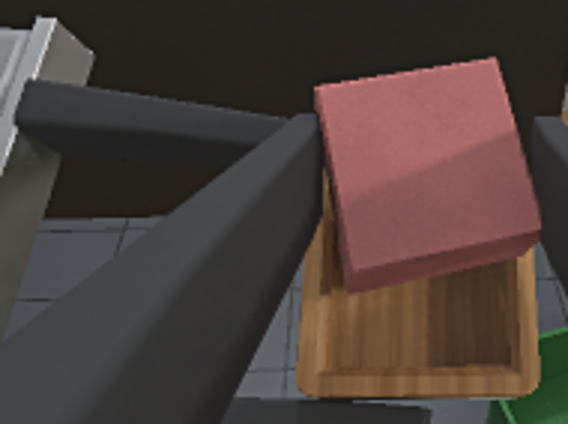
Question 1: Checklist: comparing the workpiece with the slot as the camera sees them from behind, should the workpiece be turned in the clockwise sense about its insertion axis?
Yes
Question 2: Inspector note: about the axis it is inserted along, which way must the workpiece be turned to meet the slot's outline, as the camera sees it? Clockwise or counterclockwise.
clockwise
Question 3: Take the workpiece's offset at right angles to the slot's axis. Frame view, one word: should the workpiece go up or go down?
down
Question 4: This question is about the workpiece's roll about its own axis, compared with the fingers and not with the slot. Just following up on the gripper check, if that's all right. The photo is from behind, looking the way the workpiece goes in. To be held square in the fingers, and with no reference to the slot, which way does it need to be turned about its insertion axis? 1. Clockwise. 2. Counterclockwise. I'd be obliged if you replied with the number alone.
1
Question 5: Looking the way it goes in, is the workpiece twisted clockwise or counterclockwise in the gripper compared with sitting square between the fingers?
It's twisted counterclockwise in the gripper.
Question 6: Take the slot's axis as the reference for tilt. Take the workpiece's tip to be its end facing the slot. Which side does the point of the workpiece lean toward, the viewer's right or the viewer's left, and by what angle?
The viewer's left, 6°
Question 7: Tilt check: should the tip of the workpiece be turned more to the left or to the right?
right
